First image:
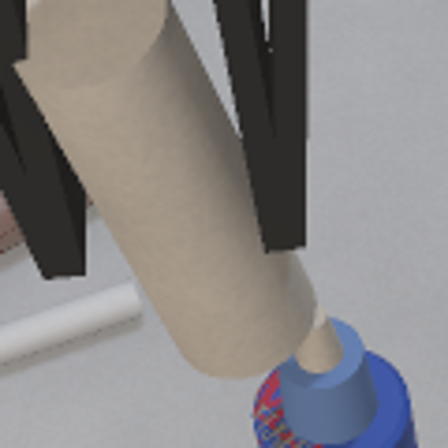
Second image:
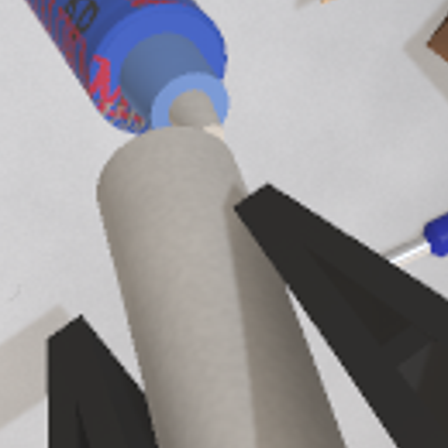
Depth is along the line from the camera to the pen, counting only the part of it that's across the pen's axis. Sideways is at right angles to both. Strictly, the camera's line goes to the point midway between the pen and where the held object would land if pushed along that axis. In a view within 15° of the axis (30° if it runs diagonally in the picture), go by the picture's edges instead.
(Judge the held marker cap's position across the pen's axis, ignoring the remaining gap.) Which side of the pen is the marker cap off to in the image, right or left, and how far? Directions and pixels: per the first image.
Left, 5.4 mm
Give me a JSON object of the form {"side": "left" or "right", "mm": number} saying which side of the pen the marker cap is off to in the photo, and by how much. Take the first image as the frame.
{"side": "left", "mm": 5.4}
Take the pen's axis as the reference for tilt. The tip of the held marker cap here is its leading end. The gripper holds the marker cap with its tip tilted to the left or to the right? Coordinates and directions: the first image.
The tip is tilted to the right.
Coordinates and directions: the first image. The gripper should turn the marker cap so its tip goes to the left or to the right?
So the tip goes to the left.
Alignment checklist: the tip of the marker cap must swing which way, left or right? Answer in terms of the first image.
left
